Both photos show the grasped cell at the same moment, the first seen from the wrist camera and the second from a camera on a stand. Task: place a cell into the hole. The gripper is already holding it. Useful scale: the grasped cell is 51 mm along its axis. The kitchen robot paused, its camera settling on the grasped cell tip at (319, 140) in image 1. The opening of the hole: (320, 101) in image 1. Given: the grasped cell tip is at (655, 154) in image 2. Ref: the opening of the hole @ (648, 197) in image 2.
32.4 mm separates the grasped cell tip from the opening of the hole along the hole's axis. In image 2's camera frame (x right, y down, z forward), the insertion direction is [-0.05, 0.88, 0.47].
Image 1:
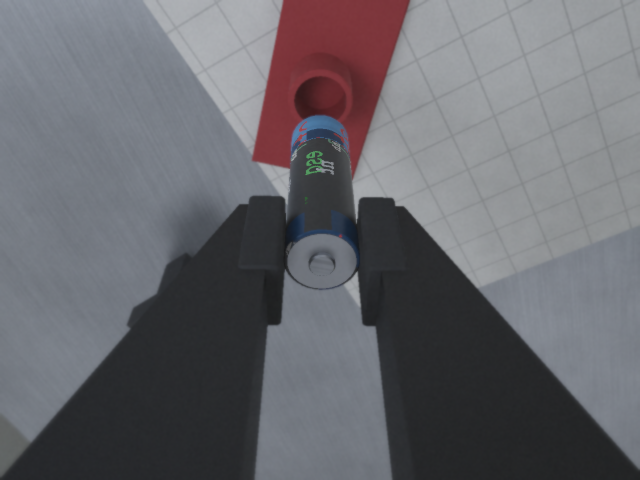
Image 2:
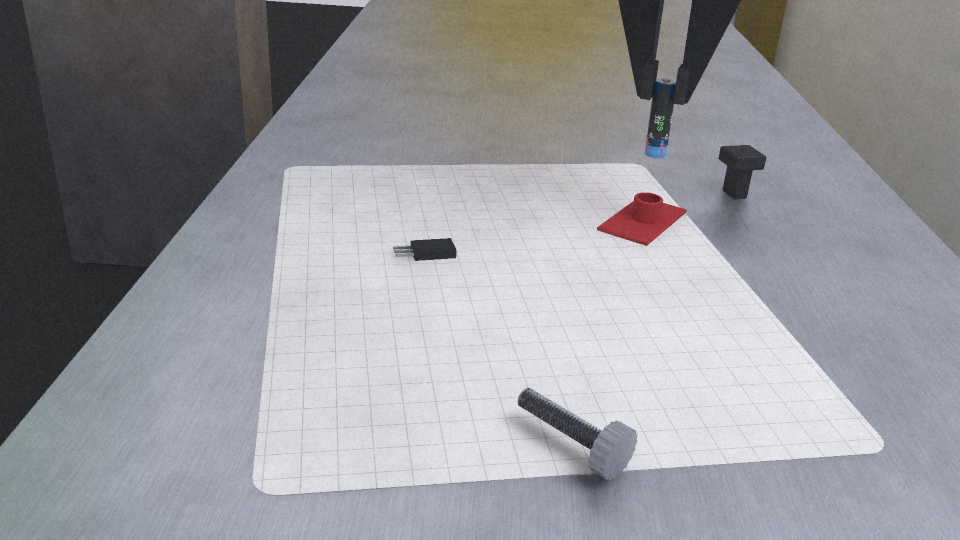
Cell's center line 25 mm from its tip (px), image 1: (320, 191)
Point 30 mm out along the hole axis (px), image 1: (320, 148)
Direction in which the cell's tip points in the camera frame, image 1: [-0.01, -0.59, 0.81]
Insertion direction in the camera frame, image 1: [0.00, -0.60, 0.80]
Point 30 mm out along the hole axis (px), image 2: (655, 156)
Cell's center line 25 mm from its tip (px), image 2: (660, 118)
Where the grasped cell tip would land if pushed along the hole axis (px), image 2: (648, 199)
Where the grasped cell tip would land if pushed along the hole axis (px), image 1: (320, 91)
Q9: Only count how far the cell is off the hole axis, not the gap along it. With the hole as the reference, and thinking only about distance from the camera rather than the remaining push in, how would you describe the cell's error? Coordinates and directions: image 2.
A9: Closer to the camera than the target
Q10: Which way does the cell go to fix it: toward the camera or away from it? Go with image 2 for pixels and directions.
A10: Away from the camera, 3.3 mm.
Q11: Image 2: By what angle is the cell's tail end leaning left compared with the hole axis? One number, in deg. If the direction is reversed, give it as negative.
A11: 1
